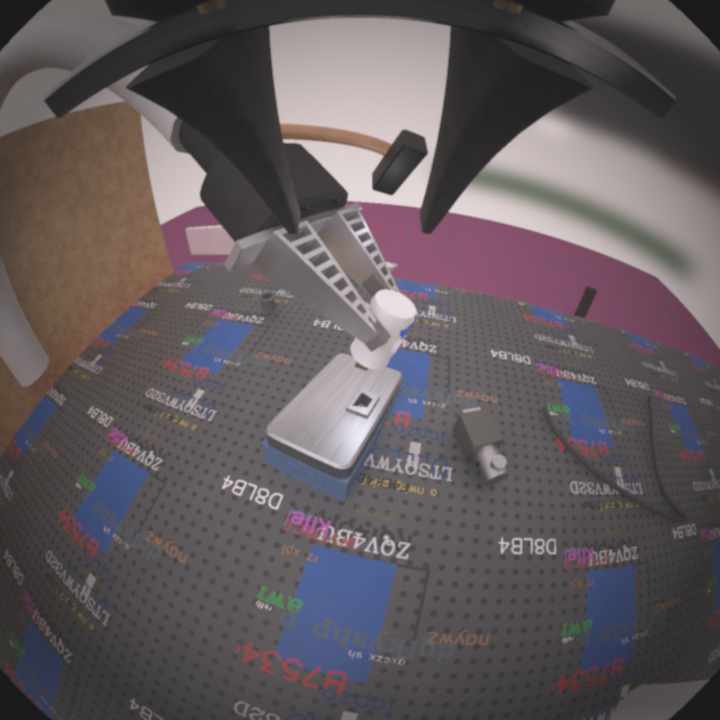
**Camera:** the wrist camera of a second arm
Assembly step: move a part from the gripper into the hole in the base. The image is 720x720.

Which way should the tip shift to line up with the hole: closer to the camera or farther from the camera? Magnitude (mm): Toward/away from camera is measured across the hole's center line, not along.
5.0 mm closer

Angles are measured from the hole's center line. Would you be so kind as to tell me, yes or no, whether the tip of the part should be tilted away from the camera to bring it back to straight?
No

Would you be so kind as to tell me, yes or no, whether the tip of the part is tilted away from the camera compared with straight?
Yes

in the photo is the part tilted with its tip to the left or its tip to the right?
left

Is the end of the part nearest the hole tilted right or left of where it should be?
left

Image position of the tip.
[364, 364]

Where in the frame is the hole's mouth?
[363, 401]

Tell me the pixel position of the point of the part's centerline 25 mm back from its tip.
[376, 340]

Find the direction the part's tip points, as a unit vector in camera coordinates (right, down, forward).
[-0.32, 0.64, 0.70]

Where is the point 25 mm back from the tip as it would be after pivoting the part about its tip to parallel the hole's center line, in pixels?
[367, 334]

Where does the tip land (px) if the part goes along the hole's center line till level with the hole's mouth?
[360, 396]
